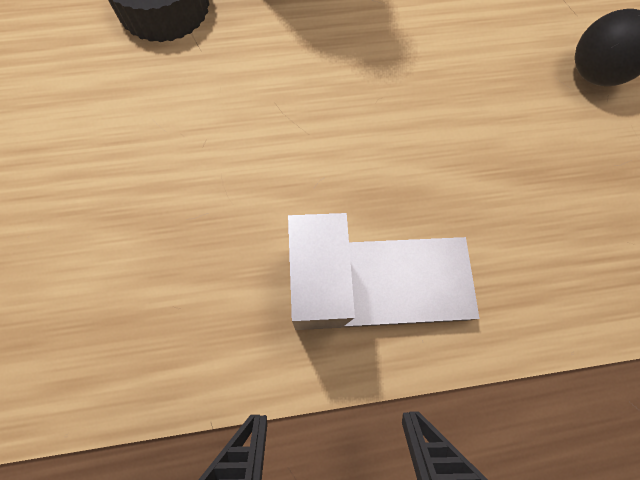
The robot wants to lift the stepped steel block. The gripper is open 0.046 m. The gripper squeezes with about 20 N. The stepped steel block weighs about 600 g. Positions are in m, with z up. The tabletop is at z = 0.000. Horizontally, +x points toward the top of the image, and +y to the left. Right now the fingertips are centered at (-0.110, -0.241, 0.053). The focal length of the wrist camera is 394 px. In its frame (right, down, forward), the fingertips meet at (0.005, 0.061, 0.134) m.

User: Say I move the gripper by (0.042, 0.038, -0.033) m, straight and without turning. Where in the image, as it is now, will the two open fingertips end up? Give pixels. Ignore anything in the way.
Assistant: (192, 306) and (295, 305)

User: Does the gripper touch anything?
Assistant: Yes

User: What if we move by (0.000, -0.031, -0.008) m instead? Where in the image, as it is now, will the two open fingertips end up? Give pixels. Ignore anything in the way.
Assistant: (356, 415) and (481, 413)

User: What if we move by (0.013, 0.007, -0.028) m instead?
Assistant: (257, 376) and (367, 374)
